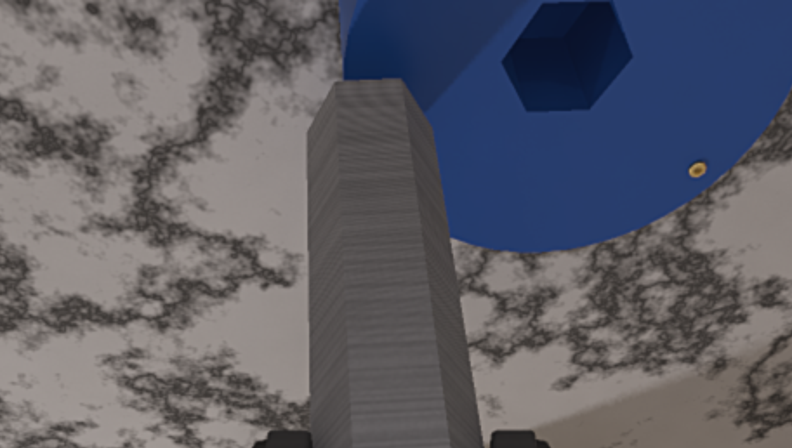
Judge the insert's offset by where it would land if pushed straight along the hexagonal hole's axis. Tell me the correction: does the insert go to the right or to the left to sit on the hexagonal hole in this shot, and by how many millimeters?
To the right, 43.6 millimeters
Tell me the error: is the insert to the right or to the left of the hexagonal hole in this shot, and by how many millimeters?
To the left, 43.6 millimeters
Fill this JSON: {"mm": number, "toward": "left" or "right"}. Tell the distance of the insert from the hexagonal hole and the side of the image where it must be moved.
{"mm": 43.6, "toward": "right"}
